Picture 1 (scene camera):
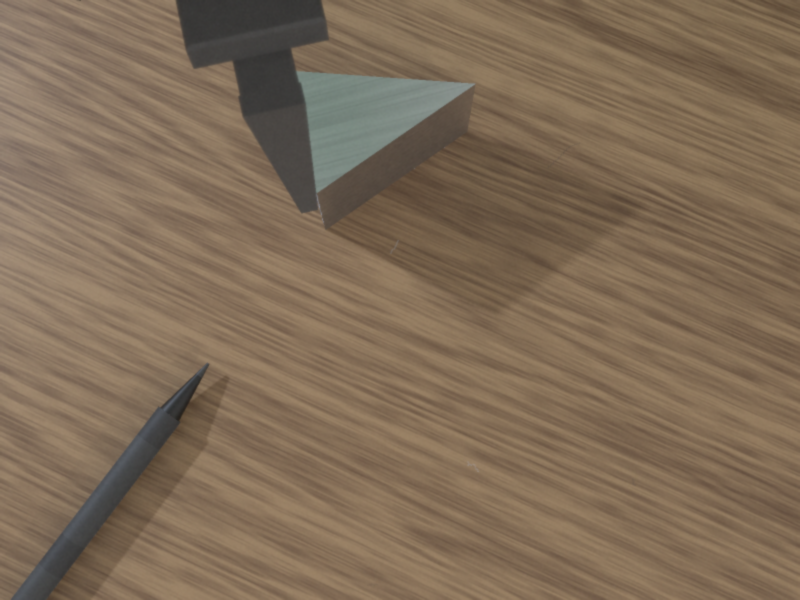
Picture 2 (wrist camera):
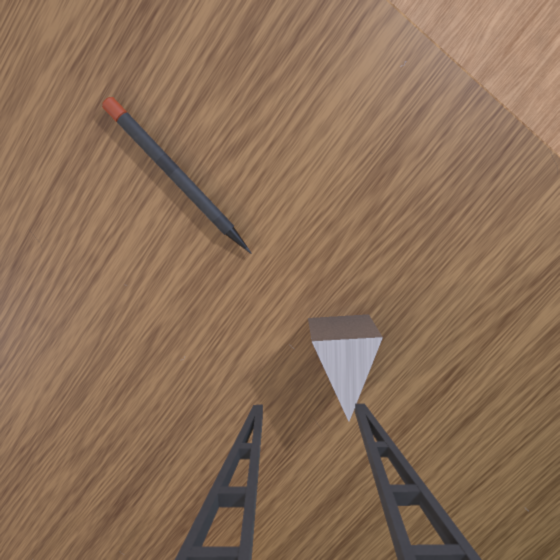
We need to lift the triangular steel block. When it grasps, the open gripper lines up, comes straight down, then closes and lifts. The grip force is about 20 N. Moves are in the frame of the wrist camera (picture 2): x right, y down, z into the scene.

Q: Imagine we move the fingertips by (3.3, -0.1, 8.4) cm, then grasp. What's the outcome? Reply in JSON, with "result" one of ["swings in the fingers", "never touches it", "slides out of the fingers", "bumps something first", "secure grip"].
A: {"result": "secure grip"}

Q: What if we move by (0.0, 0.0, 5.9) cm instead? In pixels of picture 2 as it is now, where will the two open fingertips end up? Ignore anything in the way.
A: (267, 376) and (336, 375)

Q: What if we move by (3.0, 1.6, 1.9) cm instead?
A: (323, 427) and (406, 426)
